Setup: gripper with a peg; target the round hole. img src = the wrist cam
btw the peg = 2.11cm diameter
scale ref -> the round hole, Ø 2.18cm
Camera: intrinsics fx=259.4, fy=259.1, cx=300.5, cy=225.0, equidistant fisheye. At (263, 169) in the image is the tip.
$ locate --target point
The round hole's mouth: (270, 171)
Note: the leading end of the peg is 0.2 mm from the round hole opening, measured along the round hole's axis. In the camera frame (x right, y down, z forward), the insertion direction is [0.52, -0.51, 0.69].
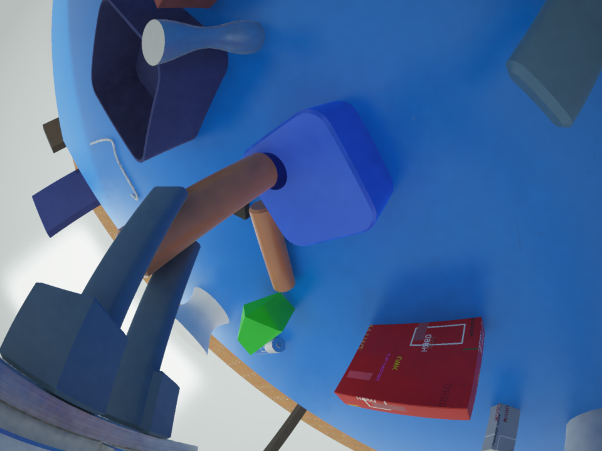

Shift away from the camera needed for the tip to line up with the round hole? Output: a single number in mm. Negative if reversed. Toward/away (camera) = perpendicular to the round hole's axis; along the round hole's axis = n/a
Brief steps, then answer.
Tip at (263, 169), round hole at (270, 171)
Gap along the axis ≈ 0.2 mm
Pushed straight in, it lands at (264, 169)
Its miss has a component of 4.2 px further from the camera
Scale that way ≈ 1.31 px/mm
Offset = 4.2 / 1.31 = 3.2 mm
Answer: -3.2
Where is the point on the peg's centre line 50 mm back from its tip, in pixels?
(191, 213)
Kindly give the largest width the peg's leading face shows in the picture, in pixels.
31 px
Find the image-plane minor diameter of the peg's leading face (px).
22 px
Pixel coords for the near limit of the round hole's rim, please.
(283, 164)
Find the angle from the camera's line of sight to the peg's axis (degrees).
45 degrees
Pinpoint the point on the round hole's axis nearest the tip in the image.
(270, 171)
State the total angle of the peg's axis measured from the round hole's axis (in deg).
0 degrees
